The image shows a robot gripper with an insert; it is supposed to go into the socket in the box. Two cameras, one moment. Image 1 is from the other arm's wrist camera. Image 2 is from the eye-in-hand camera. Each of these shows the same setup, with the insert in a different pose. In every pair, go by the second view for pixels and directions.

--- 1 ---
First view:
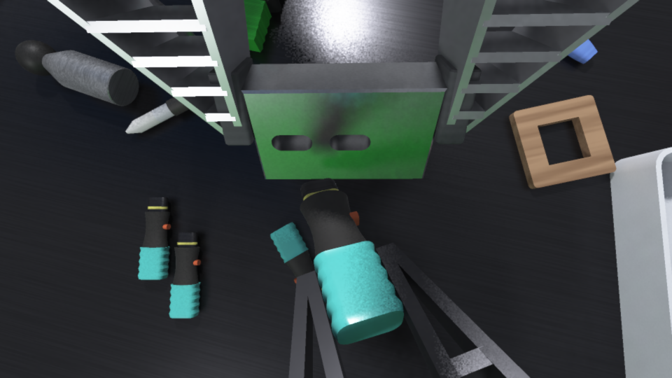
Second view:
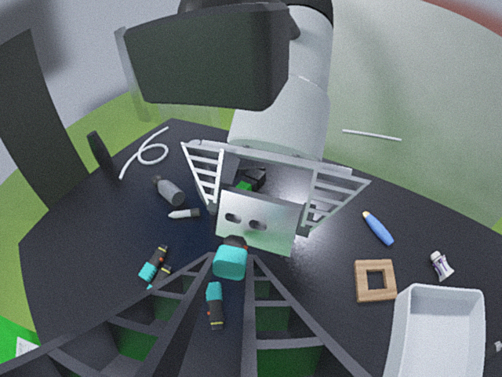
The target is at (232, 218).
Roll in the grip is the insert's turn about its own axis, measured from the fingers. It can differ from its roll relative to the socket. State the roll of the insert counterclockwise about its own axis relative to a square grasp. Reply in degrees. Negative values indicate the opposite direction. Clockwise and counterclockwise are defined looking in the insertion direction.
-9
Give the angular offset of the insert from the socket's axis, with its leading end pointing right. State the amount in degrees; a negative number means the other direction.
-18
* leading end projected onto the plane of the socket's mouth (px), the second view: (241, 233)
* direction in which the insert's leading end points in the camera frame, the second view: [0.00, -0.06, 1.00]

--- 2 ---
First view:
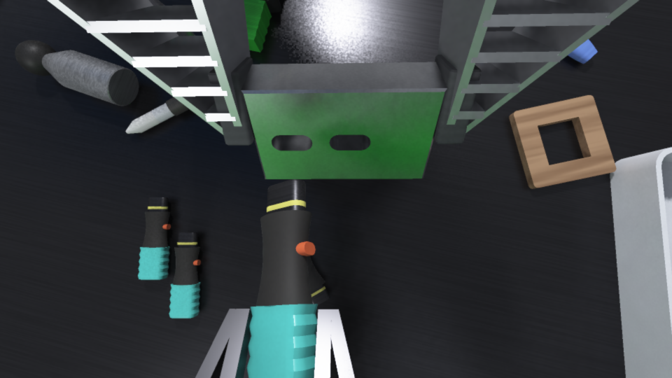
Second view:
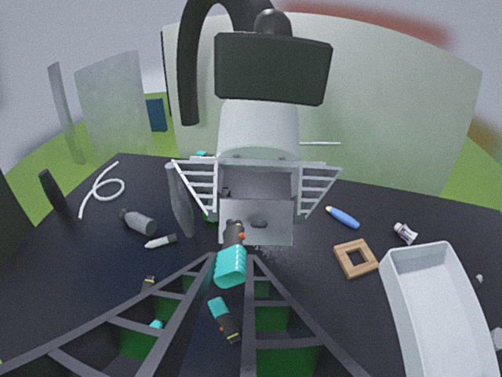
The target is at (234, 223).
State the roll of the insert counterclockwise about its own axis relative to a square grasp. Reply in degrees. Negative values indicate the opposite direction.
+31
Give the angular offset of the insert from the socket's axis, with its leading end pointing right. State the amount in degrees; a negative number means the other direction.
-2
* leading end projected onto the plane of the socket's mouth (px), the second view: (236, 219)
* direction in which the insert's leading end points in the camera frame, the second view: [-0.03, -0.38, 0.92]

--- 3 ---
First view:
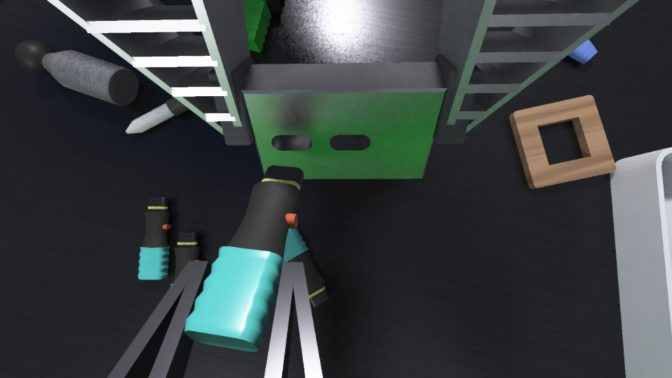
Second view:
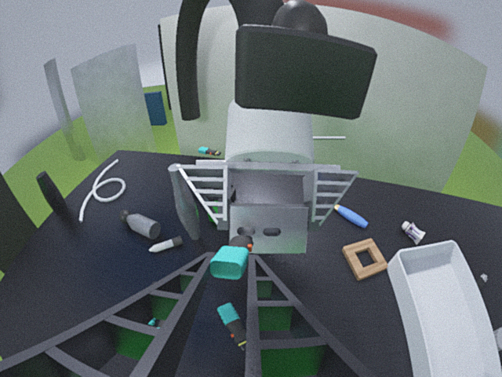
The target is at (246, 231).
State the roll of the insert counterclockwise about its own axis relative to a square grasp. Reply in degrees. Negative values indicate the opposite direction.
+1
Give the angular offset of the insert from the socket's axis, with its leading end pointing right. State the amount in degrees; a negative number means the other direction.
+8
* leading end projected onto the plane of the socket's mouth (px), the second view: (244, 234)
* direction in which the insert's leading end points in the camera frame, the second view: [0.14, -0.06, 0.99]
